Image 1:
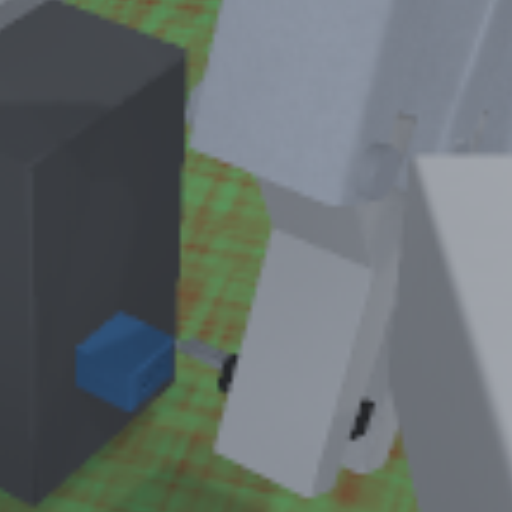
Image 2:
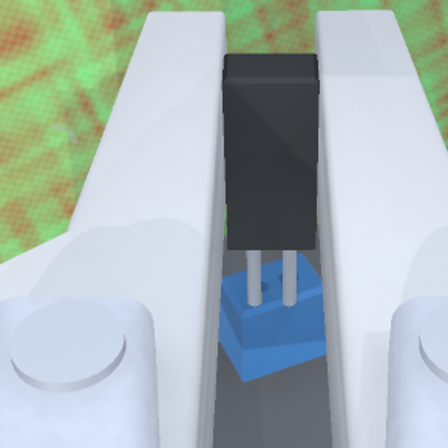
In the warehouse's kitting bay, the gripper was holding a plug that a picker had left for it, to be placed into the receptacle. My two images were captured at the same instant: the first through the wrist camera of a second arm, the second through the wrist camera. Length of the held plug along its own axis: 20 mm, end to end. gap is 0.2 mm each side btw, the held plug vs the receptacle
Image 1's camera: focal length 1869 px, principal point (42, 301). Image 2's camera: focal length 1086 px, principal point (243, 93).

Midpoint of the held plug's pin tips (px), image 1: (183, 342)
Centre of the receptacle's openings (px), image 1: (154, 375)
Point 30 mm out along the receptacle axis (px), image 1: (412, 503)
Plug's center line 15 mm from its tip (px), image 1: (310, 403)
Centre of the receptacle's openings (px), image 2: (273, 281)
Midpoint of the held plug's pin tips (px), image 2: (271, 301)
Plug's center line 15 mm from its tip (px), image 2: (270, 132)
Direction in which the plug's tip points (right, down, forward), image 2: [0.02, 0.84, 0.53]
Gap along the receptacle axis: 2 mm
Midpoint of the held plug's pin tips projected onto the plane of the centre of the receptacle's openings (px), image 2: (272, 322)
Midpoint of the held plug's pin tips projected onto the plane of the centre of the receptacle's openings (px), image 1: (166, 334)
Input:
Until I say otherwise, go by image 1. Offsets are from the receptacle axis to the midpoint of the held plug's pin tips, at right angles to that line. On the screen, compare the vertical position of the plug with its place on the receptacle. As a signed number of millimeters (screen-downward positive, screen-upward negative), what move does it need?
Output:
+4 mm
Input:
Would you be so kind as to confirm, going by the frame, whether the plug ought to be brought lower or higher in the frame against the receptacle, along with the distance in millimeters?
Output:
Lower, 4 mm
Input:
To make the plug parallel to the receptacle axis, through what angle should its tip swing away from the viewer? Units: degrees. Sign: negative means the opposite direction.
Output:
0
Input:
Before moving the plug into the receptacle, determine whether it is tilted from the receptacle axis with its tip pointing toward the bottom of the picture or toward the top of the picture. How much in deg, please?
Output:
0 degrees
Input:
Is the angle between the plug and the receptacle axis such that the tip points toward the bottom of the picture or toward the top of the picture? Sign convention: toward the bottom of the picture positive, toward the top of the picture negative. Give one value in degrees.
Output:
0
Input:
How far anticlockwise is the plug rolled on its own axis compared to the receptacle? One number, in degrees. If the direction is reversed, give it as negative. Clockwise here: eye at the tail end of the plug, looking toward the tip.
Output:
-25
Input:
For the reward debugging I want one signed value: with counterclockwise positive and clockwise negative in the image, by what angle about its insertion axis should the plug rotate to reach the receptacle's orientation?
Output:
25°
